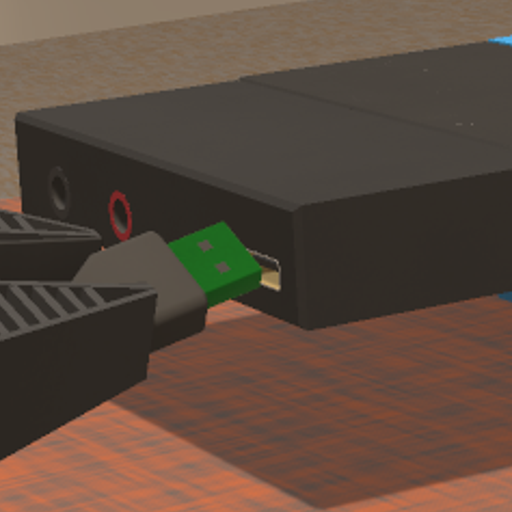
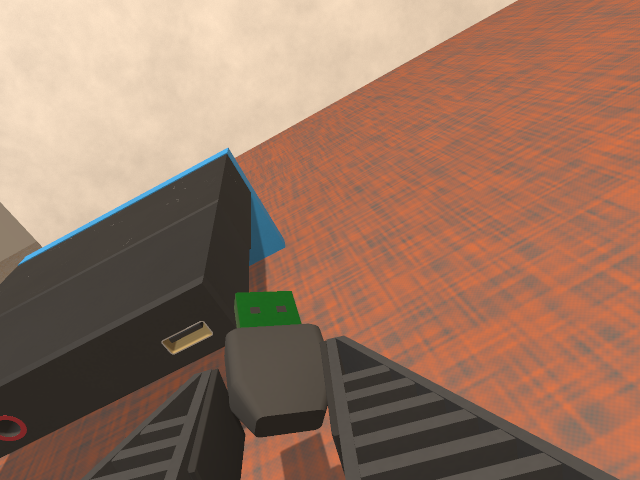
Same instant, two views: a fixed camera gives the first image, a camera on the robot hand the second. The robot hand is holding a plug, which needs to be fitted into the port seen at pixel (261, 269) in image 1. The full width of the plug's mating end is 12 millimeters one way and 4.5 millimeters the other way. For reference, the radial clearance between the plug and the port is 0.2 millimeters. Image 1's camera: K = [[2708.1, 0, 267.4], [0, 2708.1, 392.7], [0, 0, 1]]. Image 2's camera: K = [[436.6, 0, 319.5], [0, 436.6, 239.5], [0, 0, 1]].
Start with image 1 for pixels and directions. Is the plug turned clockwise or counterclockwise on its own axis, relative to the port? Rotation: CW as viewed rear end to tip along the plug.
Clockwise

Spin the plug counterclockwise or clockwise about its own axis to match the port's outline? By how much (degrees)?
Counterclockwise, 34.4°

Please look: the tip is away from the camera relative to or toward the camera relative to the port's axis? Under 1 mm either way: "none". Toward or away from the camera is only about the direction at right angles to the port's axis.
Toward

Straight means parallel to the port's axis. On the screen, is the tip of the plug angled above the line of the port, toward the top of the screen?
Yes

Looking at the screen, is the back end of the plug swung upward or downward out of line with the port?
downward

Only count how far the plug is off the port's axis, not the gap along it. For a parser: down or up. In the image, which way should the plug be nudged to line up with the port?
down

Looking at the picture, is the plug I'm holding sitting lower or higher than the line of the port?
higher

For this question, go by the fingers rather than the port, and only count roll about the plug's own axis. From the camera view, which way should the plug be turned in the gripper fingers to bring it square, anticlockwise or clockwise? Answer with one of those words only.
anticlockwise

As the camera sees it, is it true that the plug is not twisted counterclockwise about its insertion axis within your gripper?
Yes

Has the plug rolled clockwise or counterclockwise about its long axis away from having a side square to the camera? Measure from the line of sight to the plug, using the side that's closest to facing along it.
Counterclockwise

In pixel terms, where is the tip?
(242, 253)

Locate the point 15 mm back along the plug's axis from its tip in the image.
(163, 286)

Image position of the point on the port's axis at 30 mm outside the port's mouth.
(106, 297)

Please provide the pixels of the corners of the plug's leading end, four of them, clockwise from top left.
(223, 220), (263, 269), (261, 287), (221, 238)

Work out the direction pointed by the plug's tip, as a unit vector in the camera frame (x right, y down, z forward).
[0.84, -0.37, 0.41]

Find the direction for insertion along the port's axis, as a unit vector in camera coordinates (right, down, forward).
[0.88, -0.18, 0.44]

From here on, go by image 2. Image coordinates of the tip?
(263, 299)

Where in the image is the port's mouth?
(187, 337)

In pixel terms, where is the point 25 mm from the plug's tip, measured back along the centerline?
(284, 398)

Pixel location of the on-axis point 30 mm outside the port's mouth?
(168, 430)

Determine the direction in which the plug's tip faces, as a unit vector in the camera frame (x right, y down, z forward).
[-0.25, -0.56, 0.79]

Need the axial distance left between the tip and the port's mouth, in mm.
18.2 mm

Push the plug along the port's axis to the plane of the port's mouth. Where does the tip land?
(261, 258)

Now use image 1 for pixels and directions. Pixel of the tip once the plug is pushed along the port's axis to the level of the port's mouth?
(340, 236)

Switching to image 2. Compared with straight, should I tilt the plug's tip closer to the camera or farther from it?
Farther from the camera.

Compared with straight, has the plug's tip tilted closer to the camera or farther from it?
Closer to the camera.
